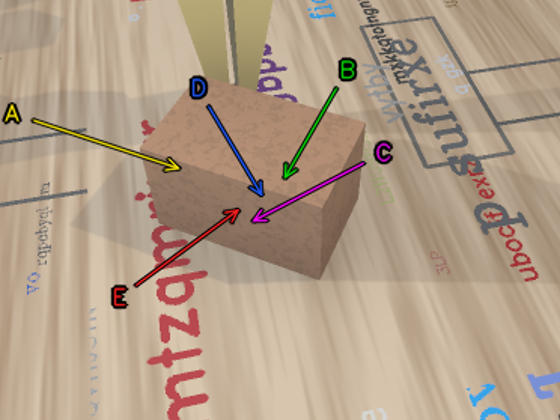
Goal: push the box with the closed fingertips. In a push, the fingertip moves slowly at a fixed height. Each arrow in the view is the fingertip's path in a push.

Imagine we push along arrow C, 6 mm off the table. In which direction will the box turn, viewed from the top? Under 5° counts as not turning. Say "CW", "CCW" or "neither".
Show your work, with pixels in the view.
The push goes from (363, 163) to (253, 220).
In the view, it goes mostly left.
The center of mass is at (257, 175). Projected to the push's height, it's at (259, 201).
The push's line passes below the center of mass.
Pushing left, below the center of mass, turns it clockwise.
Answer: CW
